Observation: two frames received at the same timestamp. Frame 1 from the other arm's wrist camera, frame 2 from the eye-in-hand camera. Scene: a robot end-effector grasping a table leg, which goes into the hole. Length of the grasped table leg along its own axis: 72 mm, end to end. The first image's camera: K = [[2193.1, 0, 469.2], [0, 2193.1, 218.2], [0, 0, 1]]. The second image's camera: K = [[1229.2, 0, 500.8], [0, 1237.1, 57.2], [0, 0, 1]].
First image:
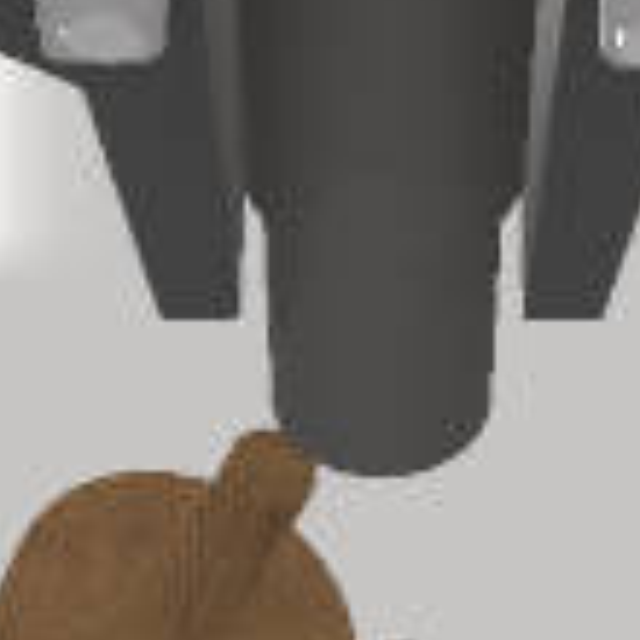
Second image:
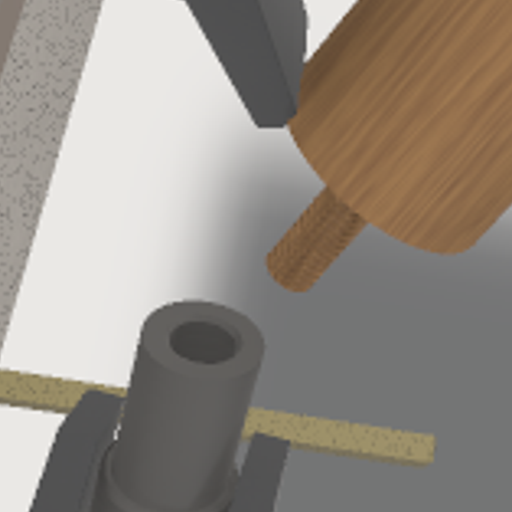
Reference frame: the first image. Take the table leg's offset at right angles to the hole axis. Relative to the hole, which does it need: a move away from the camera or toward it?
toward
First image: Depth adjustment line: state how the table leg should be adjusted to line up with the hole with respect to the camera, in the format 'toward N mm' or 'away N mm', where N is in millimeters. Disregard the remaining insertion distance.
toward 3.2 mm
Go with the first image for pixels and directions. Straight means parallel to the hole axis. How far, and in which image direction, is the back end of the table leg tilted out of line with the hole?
22° to the left
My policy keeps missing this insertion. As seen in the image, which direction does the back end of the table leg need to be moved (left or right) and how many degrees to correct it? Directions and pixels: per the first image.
Right, 22 degrees
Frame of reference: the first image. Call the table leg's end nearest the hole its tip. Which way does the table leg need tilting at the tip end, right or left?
Left
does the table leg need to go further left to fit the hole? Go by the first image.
no
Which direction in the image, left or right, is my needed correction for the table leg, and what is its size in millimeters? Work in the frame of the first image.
Right, 8.8 mm
